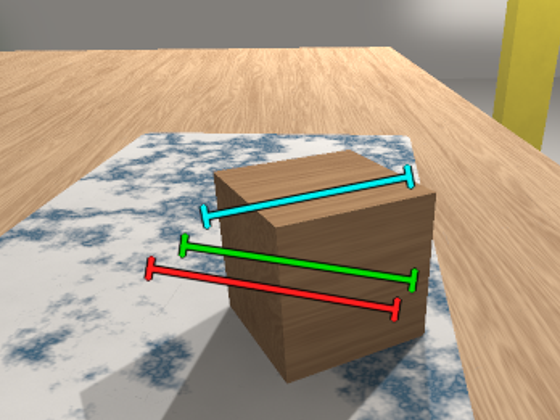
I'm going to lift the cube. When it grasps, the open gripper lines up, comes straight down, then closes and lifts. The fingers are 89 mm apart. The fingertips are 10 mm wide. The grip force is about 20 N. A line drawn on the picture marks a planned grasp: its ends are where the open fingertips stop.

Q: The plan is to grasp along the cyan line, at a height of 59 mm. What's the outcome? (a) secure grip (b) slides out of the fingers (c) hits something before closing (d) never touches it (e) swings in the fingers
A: a
